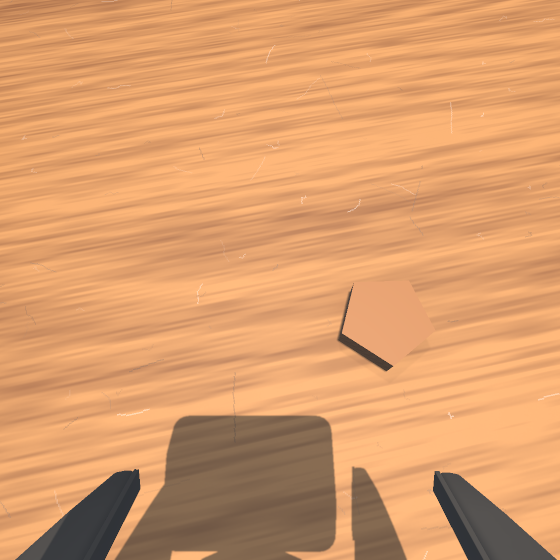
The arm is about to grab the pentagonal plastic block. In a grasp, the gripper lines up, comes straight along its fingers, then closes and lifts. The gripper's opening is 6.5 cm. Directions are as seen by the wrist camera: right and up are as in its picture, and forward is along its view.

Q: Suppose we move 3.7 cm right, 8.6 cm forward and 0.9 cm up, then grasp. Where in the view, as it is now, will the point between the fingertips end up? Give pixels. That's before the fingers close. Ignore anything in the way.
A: (366, 358)

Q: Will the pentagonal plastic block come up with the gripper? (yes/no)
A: no

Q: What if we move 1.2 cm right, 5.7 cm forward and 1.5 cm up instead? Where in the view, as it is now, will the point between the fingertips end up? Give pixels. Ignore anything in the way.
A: (314, 359)

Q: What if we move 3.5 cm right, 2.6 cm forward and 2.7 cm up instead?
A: (404, 338)

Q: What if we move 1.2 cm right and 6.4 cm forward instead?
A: (314, 394)

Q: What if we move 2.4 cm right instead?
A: (392, 479)

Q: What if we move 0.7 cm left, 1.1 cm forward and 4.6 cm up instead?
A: (258, 272)

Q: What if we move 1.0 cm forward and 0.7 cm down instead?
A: (285, 486)

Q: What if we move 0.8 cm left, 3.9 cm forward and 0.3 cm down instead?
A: (257, 425)
